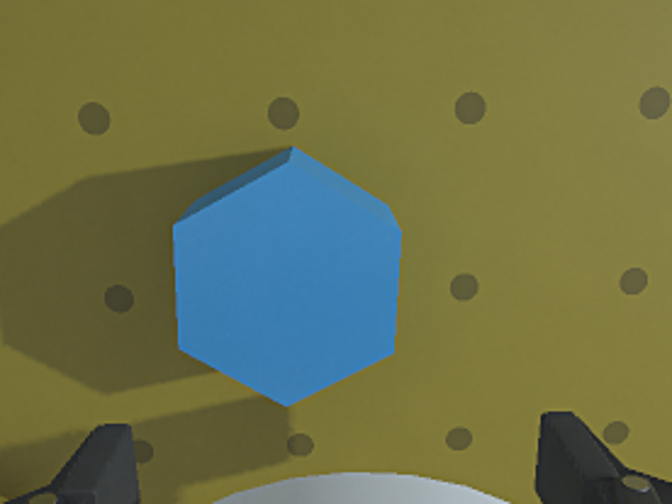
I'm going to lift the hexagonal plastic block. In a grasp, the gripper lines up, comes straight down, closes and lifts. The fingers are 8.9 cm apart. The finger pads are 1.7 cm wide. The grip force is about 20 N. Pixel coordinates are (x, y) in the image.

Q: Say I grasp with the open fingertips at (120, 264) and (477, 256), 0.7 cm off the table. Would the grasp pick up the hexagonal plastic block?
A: Yes.
